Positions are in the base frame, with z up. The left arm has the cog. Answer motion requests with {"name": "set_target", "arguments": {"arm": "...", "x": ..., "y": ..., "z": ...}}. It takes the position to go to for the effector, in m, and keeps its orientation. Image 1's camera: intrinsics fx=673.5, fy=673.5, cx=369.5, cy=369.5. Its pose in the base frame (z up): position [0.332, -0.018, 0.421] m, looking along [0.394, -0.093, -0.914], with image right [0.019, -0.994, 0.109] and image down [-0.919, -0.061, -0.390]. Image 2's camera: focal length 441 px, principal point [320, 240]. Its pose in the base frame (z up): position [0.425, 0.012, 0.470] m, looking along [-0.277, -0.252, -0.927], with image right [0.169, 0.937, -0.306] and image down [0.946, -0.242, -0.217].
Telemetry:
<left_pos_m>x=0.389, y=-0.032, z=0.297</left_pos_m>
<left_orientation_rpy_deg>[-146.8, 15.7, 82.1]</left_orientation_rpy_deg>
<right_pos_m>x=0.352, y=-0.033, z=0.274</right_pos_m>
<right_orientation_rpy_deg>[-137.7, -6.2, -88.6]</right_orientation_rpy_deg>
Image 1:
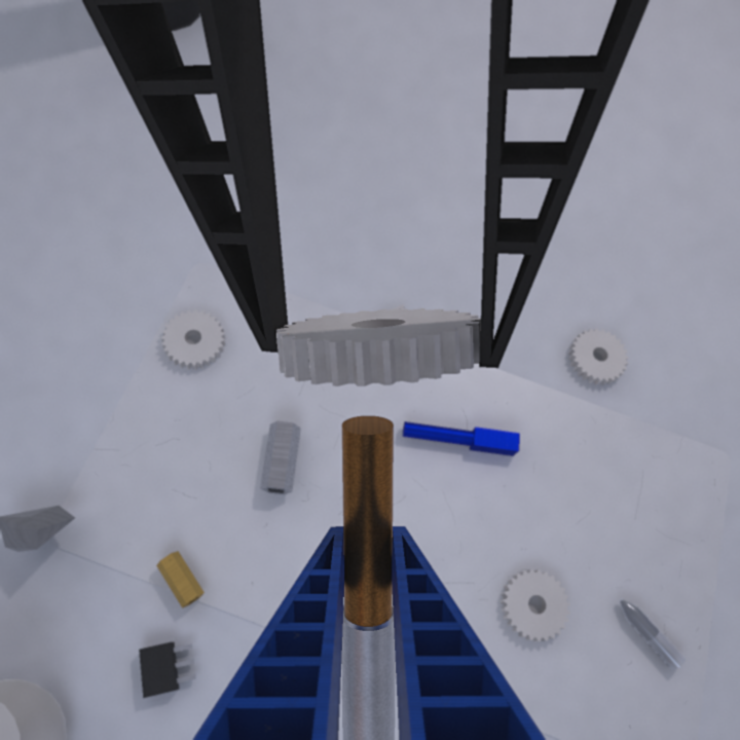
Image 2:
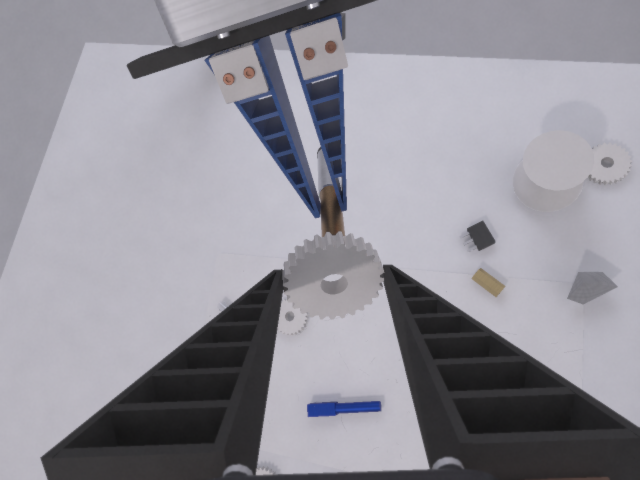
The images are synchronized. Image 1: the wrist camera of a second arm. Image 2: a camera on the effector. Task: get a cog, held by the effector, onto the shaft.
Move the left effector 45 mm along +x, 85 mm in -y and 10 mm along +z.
{"name": "set_target", "arguments": {"arm": "left", "x": 0.434, "y": -0.117, "z": 0.307}}
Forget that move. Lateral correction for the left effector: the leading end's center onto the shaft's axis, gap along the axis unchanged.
{"name": "set_target", "arguments": {"arm": "left", "x": 0.386, "y": -0.029, "z": 0.300}}
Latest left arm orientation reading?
[-146.8, 15.7, 82.1]
